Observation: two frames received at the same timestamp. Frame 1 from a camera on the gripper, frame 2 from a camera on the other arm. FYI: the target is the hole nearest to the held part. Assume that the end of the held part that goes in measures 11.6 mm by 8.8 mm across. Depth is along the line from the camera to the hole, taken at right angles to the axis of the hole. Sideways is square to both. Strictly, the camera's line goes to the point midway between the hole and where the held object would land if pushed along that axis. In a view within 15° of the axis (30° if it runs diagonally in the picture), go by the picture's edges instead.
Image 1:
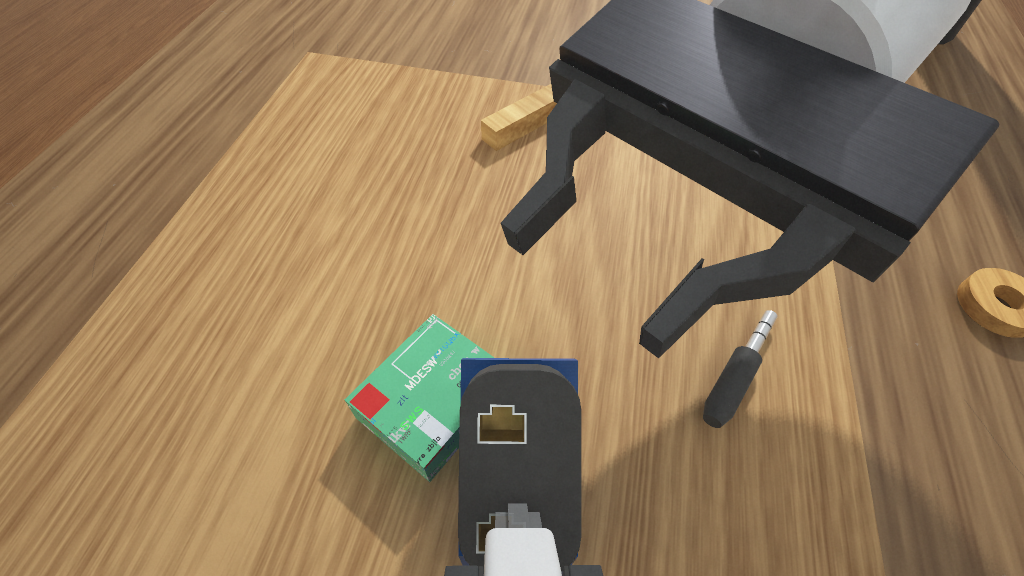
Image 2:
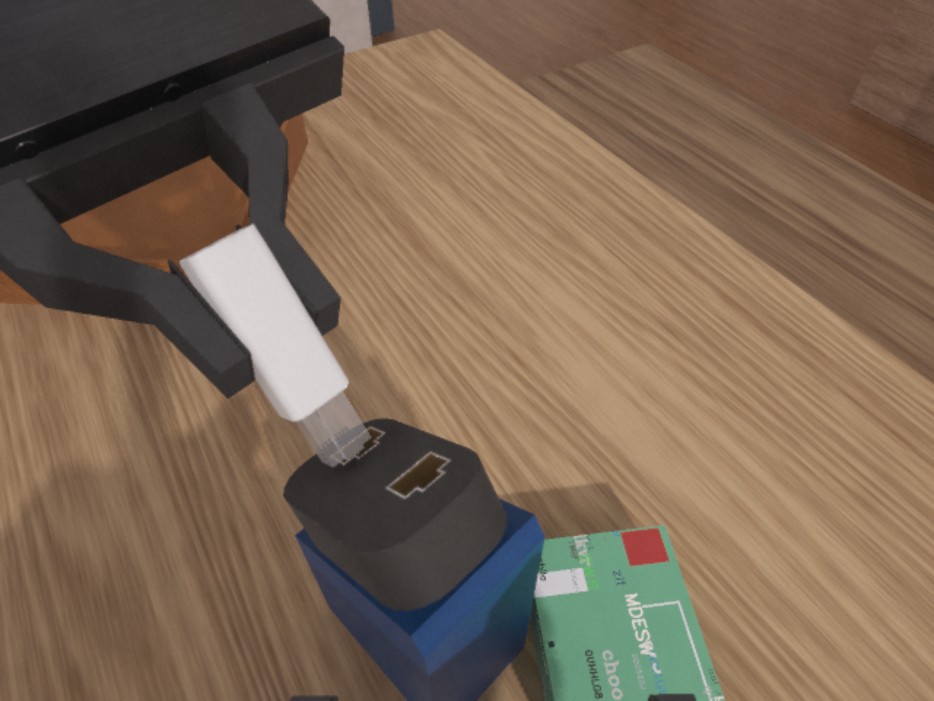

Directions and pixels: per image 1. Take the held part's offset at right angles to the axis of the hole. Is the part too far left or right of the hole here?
right

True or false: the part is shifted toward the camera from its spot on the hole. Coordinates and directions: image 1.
True

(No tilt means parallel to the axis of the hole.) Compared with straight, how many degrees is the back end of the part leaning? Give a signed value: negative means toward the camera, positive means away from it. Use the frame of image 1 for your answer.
+4°
